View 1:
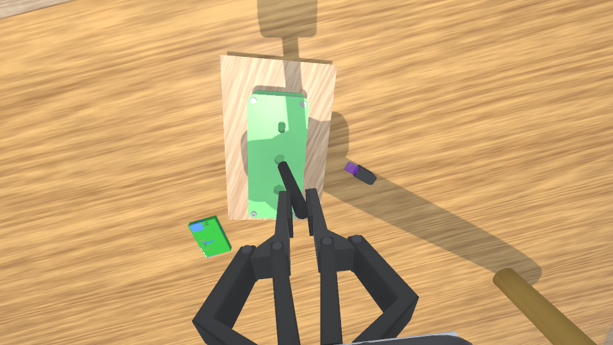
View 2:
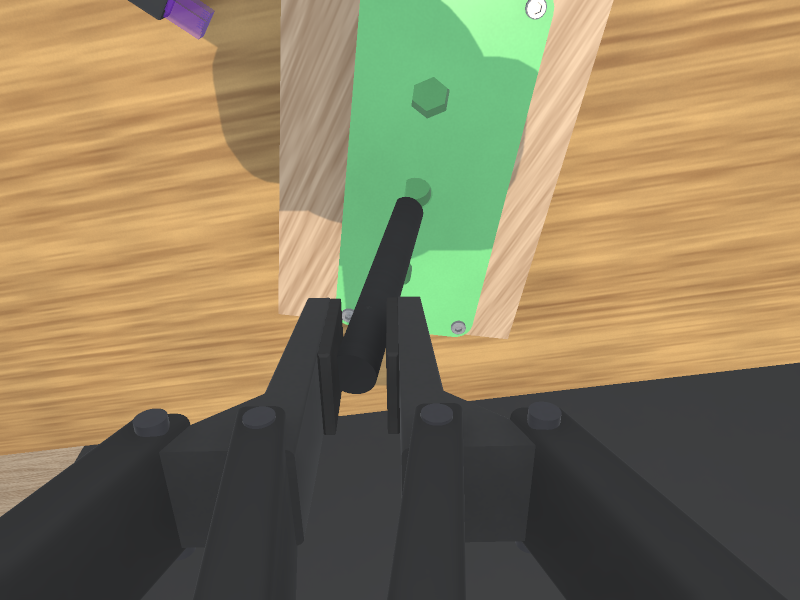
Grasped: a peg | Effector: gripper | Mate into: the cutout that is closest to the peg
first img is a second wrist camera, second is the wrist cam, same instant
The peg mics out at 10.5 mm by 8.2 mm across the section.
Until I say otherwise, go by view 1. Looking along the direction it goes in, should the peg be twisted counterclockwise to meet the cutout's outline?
No.

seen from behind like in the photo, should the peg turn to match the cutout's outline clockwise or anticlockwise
clockwise

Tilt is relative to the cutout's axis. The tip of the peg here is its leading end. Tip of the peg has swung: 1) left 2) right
1

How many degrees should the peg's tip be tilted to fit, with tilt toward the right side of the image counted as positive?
8°

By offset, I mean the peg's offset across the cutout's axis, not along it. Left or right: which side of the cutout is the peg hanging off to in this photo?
right

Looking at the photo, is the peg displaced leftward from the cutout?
No
